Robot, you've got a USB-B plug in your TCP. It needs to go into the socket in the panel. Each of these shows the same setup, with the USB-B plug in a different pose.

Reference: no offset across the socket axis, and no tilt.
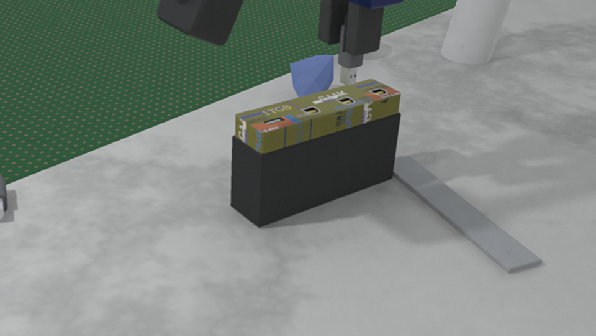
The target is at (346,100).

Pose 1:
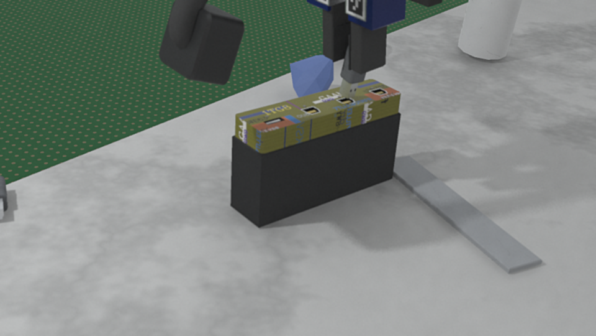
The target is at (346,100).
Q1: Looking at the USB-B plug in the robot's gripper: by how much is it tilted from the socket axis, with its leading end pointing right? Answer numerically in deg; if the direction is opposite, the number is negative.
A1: -8.9
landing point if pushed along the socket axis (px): (346,100)

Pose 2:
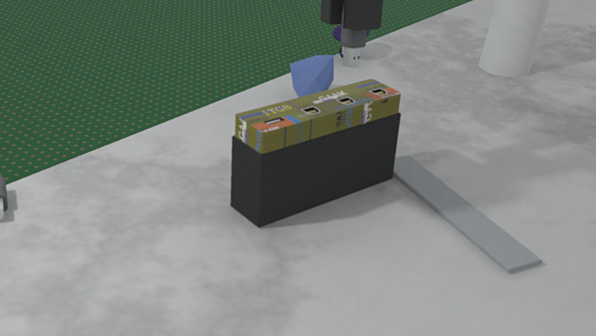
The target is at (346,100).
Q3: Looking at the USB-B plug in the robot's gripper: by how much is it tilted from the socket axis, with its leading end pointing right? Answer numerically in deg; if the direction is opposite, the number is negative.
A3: +1.8
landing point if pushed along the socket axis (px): (348,101)

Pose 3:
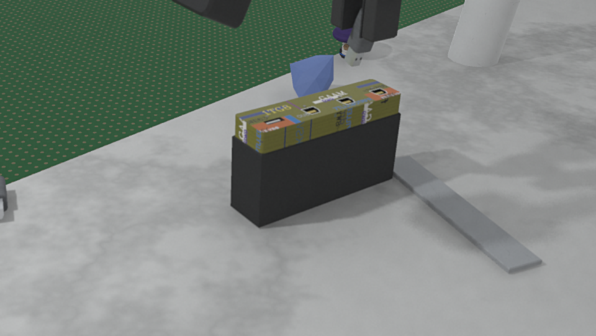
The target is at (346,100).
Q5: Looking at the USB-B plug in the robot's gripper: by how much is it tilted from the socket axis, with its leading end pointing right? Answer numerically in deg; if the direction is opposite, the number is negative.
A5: -13.7
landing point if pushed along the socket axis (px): (348,100)

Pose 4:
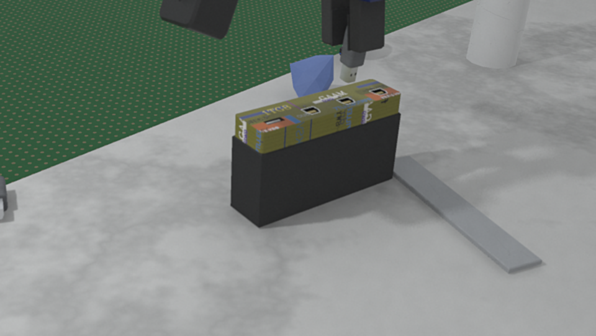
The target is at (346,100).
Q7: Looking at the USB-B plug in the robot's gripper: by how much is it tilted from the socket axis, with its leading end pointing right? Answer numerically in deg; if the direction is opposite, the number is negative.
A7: -5.5
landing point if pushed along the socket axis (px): (346,93)
